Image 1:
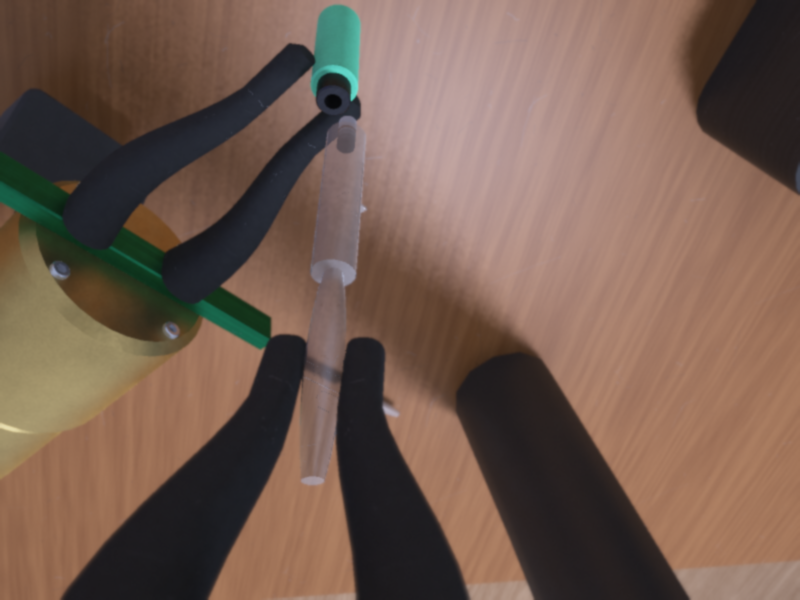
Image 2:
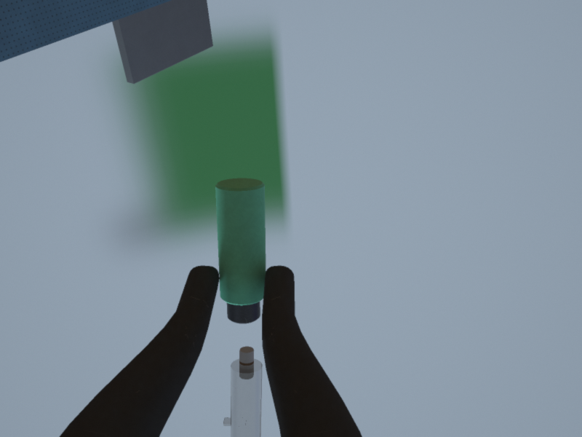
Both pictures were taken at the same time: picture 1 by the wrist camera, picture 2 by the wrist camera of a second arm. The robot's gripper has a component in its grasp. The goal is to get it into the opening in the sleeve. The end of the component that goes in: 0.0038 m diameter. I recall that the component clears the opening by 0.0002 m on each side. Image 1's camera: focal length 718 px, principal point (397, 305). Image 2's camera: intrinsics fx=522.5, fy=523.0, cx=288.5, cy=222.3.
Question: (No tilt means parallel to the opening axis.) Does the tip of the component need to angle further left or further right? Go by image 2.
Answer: Further left
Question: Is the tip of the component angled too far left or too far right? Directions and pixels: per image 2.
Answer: Too far right
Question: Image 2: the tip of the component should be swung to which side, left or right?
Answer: left
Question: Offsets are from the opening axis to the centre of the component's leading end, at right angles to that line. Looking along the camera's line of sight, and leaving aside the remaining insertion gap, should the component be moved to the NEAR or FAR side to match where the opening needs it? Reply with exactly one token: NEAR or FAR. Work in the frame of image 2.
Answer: NEAR
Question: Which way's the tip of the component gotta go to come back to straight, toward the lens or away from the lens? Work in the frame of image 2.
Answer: Toward
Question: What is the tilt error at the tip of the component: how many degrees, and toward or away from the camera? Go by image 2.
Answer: 4° away from the camera
